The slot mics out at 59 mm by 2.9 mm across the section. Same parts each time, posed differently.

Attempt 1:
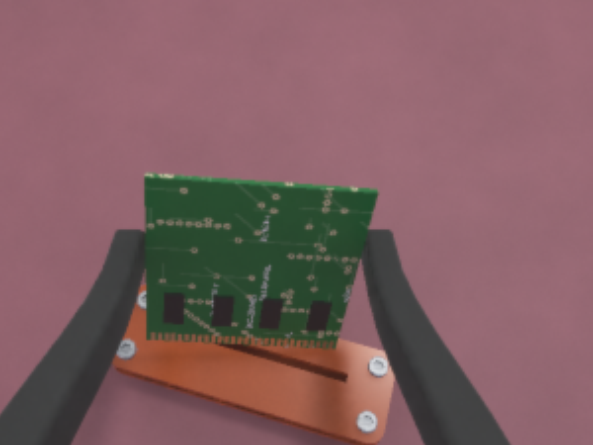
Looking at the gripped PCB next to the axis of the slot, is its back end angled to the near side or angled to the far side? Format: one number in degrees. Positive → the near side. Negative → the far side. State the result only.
-17
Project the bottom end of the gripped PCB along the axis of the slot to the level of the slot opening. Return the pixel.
[242, 348]

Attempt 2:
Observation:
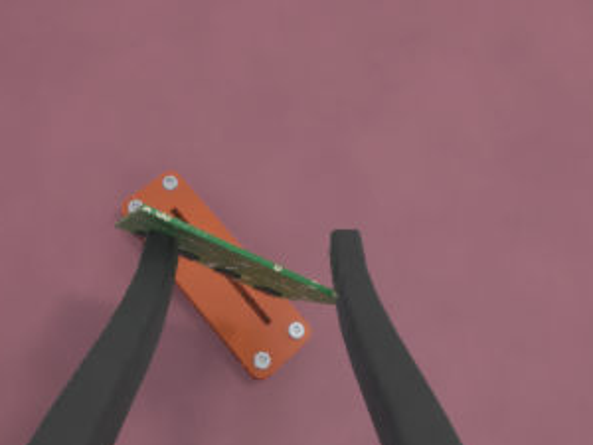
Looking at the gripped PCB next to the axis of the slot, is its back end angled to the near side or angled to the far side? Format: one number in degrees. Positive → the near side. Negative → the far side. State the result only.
16
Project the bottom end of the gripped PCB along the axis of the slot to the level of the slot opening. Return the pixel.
[196, 290]

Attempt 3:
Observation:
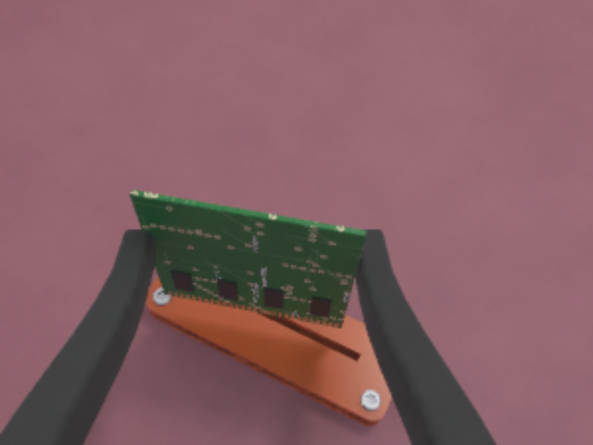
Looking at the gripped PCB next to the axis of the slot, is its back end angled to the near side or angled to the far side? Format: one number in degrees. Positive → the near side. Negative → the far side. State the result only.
0
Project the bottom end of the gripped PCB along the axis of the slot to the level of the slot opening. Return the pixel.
[253, 321]

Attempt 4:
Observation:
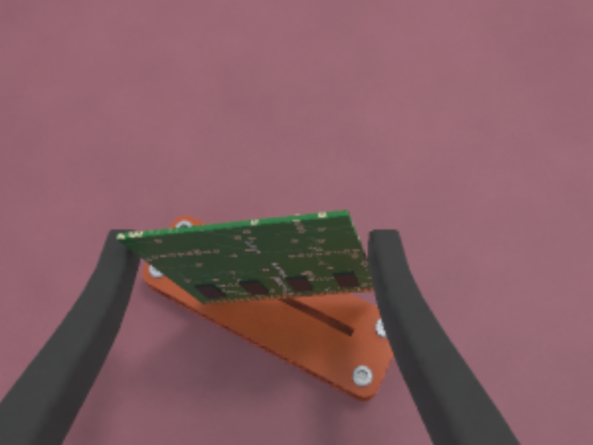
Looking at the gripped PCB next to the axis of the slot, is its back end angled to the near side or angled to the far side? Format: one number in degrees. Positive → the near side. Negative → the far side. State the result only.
2
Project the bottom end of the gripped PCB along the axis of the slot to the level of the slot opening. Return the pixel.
[289, 300]

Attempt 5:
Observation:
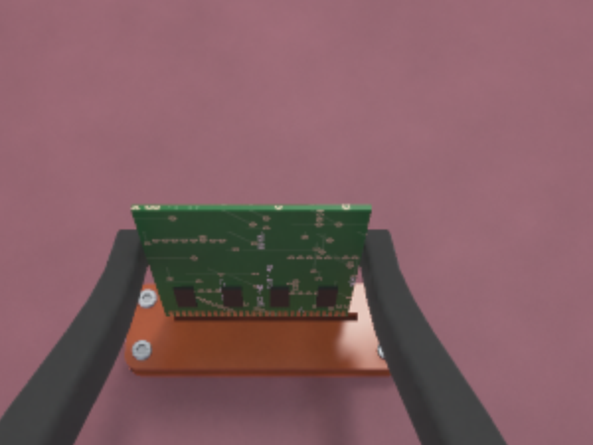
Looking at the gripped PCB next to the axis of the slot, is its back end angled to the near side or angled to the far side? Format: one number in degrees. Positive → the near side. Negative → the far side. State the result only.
-2
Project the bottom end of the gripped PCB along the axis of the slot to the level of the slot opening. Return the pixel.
[257, 316]

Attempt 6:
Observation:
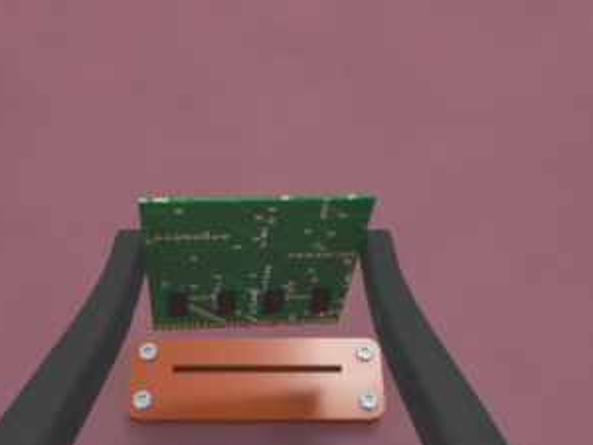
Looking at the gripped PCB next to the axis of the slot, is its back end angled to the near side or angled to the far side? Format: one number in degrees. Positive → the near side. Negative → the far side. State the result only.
-3
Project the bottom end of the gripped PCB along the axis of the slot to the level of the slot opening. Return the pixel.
[249, 362]

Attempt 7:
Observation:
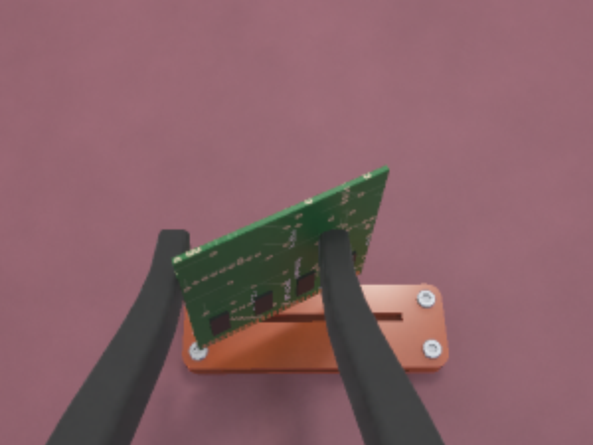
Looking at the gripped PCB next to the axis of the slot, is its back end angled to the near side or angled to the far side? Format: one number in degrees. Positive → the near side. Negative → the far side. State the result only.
-3
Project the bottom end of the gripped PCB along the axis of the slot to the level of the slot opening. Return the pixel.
[282, 320]

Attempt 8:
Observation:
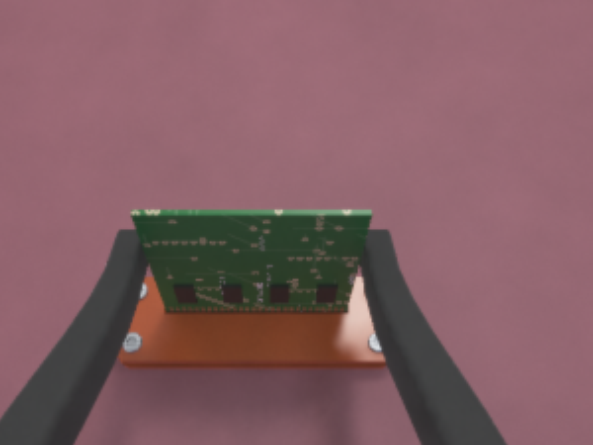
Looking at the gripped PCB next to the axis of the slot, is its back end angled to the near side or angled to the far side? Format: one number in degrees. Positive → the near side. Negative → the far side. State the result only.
0
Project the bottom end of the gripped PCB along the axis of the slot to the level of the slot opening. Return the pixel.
[256, 309]
